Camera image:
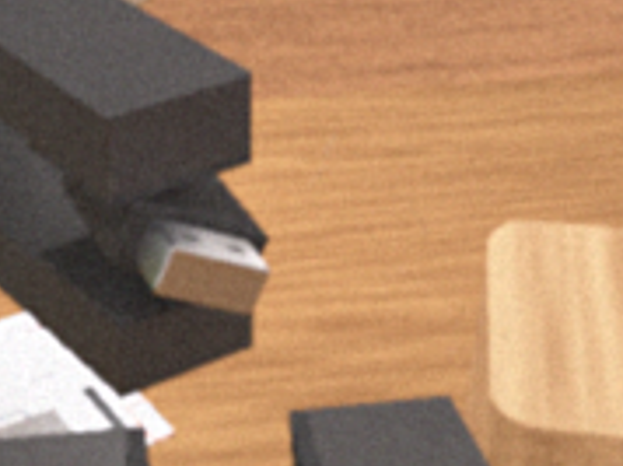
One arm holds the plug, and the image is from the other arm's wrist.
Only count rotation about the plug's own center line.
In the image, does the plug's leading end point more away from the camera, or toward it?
Toward
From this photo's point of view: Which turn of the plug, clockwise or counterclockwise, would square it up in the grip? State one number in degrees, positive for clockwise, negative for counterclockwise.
-26
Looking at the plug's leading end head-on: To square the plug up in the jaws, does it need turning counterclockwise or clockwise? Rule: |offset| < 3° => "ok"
Counterclockwise
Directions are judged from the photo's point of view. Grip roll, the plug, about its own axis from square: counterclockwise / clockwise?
Clockwise
